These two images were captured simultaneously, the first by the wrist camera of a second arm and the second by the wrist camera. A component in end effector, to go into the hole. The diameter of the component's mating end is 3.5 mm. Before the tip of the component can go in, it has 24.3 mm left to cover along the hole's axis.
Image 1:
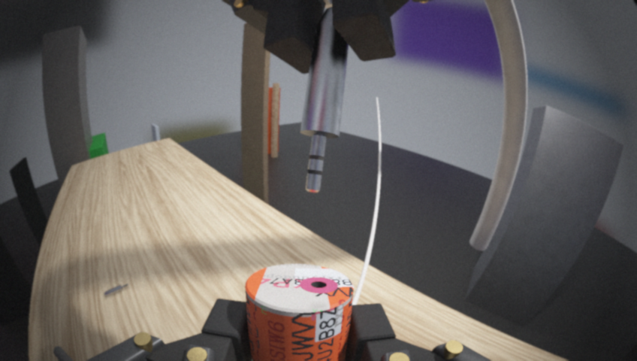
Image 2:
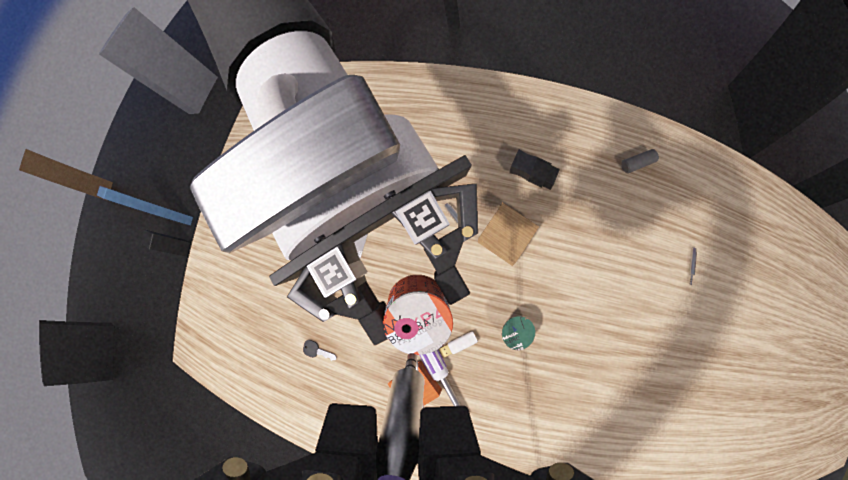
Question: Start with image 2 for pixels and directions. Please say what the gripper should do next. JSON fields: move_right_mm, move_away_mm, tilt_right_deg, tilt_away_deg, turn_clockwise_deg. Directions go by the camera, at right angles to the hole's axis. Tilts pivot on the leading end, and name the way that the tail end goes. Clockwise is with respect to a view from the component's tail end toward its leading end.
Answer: {"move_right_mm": -2.3, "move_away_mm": 1.3, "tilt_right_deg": 5, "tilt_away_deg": -1, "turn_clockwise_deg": 0}
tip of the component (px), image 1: (312, 191)
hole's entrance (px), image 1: (318, 284)
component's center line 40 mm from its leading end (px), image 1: (331, 43)
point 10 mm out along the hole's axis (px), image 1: (320, 249)
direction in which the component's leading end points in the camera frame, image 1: [-0.13, 0.99, 0.06]
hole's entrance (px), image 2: (406, 328)
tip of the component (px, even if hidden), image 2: (412, 356)
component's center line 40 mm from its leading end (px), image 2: (398, 444)
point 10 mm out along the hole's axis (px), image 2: (406, 340)
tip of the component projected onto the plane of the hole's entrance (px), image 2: (411, 325)
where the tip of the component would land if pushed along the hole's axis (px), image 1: (308, 284)
